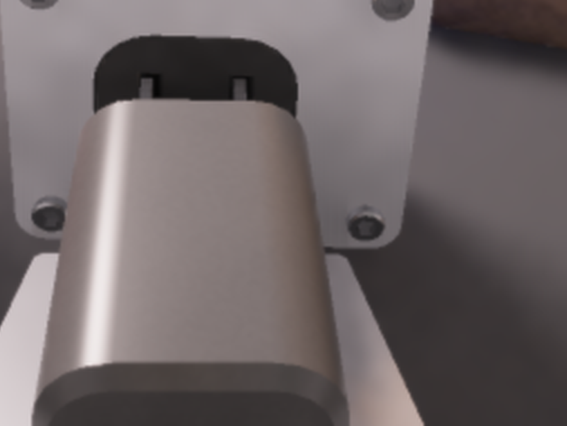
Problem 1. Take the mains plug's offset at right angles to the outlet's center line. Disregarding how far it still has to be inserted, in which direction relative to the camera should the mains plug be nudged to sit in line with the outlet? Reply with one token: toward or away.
away

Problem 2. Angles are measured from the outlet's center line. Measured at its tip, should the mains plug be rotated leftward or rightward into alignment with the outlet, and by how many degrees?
Rightward, 2.0°

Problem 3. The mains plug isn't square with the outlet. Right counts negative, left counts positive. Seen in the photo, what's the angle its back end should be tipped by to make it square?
2.0°

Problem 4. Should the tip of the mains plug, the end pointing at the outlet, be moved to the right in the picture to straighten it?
Yes
